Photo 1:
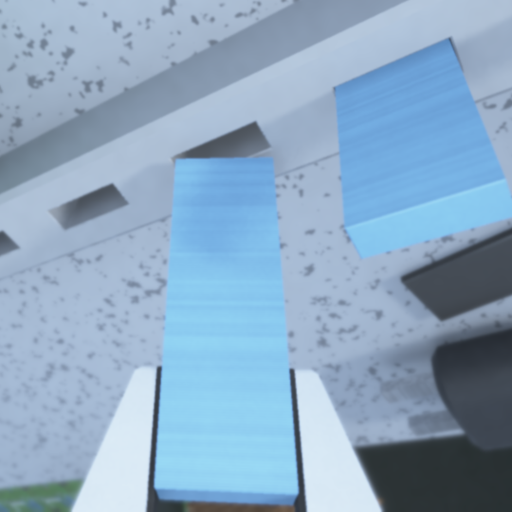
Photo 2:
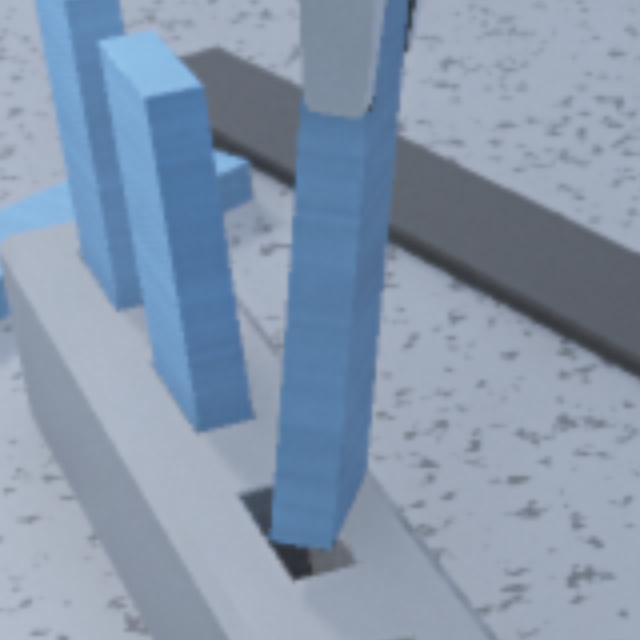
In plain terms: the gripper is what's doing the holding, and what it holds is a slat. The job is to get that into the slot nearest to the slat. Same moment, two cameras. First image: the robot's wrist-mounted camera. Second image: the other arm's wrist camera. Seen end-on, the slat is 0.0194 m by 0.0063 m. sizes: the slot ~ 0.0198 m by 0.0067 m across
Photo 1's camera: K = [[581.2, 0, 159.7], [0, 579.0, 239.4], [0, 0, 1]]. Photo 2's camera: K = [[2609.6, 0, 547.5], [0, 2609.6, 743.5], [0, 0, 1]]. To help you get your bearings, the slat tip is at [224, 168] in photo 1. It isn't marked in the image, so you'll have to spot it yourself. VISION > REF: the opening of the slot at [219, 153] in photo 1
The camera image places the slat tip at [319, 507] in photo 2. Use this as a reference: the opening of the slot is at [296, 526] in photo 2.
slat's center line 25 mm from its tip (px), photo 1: [224, 268]
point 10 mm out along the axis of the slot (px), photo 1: [213, 183]
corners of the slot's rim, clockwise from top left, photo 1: [170, 158], [255, 122], [270, 148], [186, 182]
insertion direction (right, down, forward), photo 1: [0.18, -0.68, 0.71]
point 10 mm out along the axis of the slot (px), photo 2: [284, 440]
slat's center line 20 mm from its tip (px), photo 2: [334, 323]
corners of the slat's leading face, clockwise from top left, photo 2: [308, 465], [366, 474], [331, 551], [270, 541]
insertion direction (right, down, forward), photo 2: [0.07, 0.82, 0.57]
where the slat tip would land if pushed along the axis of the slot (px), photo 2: [321, 521]
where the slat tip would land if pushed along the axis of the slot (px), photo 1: [224, 163]
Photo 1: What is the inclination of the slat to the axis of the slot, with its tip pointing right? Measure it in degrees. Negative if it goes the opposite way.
-7.4
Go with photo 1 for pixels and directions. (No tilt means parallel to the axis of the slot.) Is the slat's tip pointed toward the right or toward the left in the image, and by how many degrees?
Toward the left, 7.4°
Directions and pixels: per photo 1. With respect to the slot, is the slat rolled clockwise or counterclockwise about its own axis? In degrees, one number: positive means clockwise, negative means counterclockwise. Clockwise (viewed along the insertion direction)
29.1
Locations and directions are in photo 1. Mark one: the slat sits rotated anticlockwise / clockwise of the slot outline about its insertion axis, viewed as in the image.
clockwise
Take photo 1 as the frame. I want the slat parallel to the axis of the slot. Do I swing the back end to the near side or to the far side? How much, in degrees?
9.1° to the near side
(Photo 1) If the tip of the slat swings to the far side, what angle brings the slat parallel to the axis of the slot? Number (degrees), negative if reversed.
9.1
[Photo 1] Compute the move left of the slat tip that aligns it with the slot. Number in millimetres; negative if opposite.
2
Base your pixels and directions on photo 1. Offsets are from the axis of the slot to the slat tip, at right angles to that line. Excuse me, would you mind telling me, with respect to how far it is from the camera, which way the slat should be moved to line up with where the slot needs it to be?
Nearer the camera
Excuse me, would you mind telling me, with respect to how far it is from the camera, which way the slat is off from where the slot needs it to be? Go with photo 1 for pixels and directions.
Too far from the camera
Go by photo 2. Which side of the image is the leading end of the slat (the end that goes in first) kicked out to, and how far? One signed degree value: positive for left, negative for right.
11.3°
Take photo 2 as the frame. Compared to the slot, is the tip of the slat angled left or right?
Left.
